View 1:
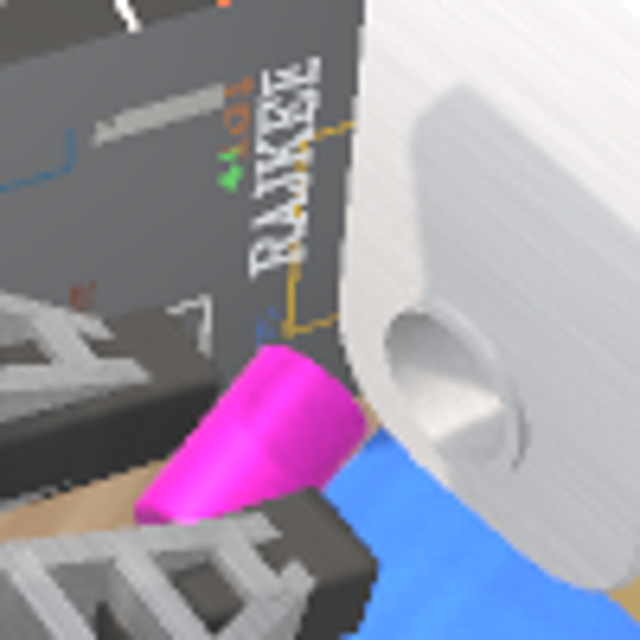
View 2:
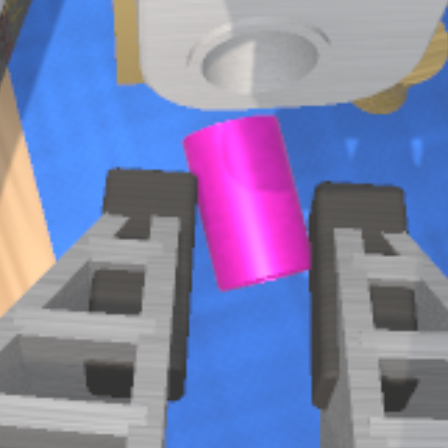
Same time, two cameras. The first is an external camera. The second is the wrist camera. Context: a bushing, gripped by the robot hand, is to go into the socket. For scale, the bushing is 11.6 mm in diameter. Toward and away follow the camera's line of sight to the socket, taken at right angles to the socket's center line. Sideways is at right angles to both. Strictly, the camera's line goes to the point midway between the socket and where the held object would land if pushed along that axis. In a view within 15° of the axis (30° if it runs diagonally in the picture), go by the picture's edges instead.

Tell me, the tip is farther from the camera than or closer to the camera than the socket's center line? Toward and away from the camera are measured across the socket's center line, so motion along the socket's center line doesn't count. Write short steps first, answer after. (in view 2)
View 2: tip at (230, 130), socket at (260, 63)
View 1: tip at (314, 391), socket at (444, 387)
Let g be the gap along the axis, d the offset away from view 2's camera, and s the offset to the right in view 2
s ≈ -4.7 mm
In view 2 it looks 7.3 mm out along the axis: 0.86 g + 0.51 d + 0.01 s = 7.3
In view 1 it looks -5.9 mm across the axis (down is positive): 0.62 d + 0.78 s = -5.9
Solving: g = 10.7 mm, d = -3.6 mm
Final answer: closer

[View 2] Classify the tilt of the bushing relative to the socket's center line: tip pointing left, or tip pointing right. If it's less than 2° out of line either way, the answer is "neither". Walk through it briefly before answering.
Tip at (230, 130)
10 mm back along its center line: (250, 212)
If it were straight, that would be at (239, 208)
The difference has a component of 10.5 px right
At about 8.72 px/mm, that's 10.5 / 8.72 = 1.2 mm
Its back end leans asin(1.2 / 10) = 7° that way, so its tip points left
Final answer: left

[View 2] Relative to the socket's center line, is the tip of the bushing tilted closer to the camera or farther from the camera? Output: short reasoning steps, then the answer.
If it were straight, the bushing would be seen about 63° from end-on
It's seen about 79° from end-on
Its back end leans 79 - 63 = 16° farther from the camera, so its tip points closer to the camera
Final answer: closer

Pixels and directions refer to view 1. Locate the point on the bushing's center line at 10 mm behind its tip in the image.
(243, 479)

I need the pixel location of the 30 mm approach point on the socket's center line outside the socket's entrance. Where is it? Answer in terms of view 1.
(184, 567)

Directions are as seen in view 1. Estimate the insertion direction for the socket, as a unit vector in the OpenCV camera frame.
[0.74, -0.40, 0.54]

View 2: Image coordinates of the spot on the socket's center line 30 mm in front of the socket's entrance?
(291, 290)

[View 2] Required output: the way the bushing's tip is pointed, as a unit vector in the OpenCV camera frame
[-0.24, -0.96, 0.12]

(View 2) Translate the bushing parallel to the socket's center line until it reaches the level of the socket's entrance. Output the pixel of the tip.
(220, 53)

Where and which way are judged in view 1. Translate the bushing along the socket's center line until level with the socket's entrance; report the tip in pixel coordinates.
(405, 330)
